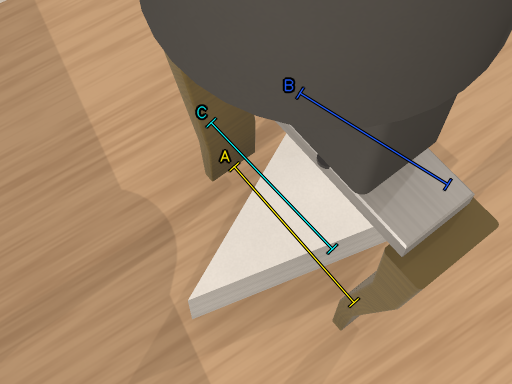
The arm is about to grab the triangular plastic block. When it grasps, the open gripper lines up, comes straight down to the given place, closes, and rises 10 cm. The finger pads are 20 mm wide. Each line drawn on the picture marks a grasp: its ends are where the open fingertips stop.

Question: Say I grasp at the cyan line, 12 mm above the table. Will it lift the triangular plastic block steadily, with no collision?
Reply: No
